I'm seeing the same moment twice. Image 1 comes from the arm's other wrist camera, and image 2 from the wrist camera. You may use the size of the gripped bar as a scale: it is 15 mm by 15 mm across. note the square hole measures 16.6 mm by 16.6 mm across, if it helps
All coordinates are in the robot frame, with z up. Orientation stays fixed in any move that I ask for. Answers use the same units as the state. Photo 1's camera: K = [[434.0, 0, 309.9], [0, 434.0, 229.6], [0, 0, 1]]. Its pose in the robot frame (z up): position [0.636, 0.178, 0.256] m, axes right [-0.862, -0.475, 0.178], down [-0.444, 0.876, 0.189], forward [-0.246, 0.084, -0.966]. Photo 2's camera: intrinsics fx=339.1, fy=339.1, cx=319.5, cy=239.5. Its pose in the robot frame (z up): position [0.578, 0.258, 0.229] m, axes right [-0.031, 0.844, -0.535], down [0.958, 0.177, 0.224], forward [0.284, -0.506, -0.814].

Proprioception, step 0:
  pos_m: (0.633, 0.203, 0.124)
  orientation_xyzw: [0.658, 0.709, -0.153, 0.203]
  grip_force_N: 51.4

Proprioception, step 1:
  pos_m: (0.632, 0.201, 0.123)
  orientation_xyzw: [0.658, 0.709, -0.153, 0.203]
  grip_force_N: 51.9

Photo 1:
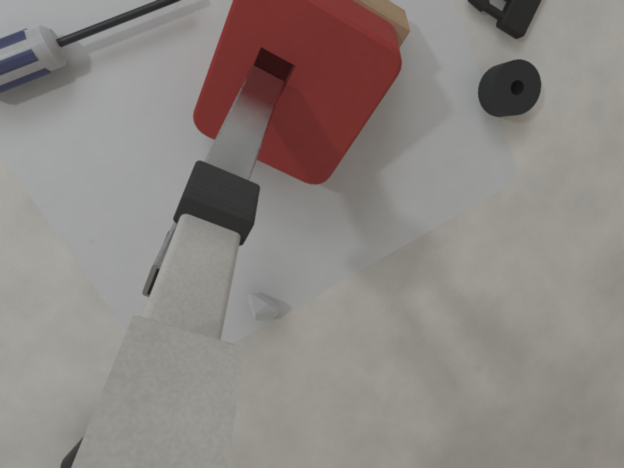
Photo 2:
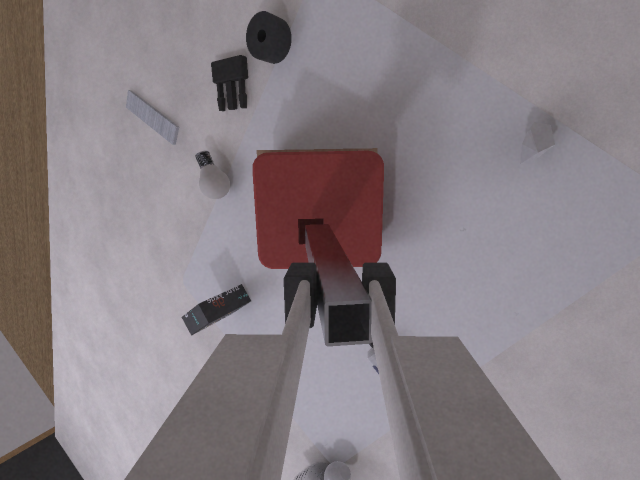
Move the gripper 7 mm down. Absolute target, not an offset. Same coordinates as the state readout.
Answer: (0.632, 0.201, 0.116)

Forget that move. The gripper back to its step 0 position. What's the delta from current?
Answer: (0.001, 0.002, 0.001)

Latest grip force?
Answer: 51.9 N

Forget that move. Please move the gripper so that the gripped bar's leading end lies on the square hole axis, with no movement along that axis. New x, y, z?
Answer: (0.631, 0.198, 0.125)
